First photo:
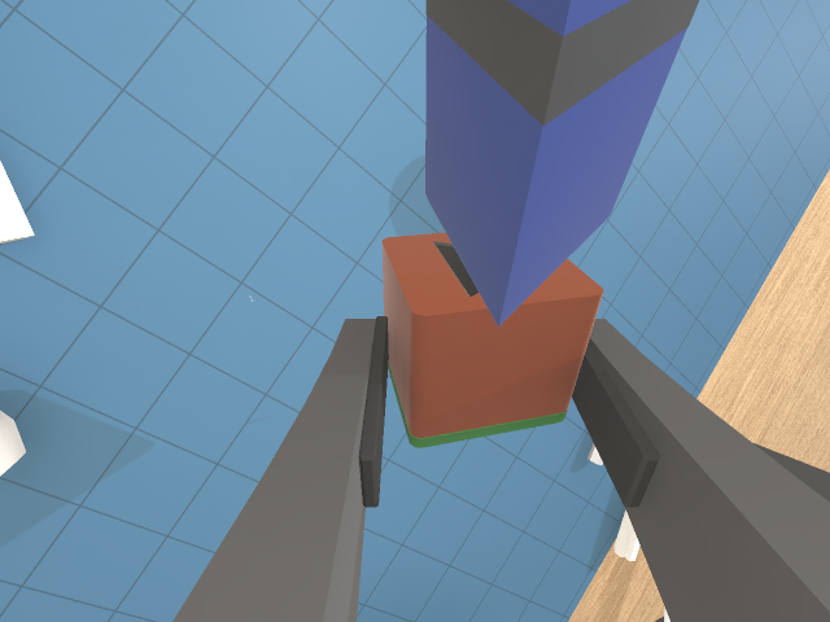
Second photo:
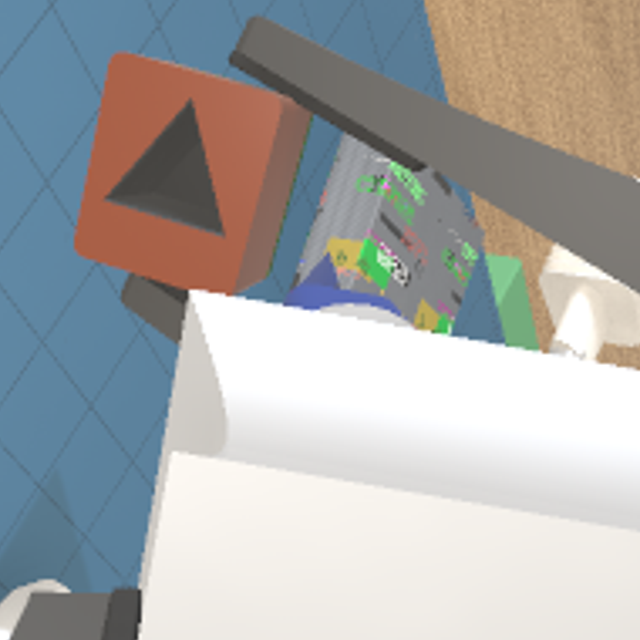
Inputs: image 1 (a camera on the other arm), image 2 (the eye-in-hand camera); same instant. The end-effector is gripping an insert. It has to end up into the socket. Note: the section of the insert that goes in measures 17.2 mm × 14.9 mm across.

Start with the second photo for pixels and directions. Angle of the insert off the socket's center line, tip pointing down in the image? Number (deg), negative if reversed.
-9
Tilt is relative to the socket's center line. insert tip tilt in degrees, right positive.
-14
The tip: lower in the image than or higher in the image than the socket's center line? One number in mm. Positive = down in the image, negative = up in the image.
18
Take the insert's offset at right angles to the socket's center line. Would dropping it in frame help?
No
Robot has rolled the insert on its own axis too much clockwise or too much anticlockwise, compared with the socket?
anticlockwise
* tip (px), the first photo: (508, 244)
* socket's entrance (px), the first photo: (482, 262)
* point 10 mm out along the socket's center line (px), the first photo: (488, 206)
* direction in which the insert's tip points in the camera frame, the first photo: [0.02, 0.65, 0.76]
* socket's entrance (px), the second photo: (172, 179)
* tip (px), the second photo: (312, 320)
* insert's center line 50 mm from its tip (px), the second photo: (341, 476)
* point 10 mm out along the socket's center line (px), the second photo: (153, 181)
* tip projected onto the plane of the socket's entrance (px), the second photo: (331, 304)
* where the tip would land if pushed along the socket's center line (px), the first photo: (486, 389)
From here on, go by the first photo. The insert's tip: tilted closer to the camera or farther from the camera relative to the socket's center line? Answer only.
farther
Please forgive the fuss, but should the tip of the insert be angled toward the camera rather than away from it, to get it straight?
Yes
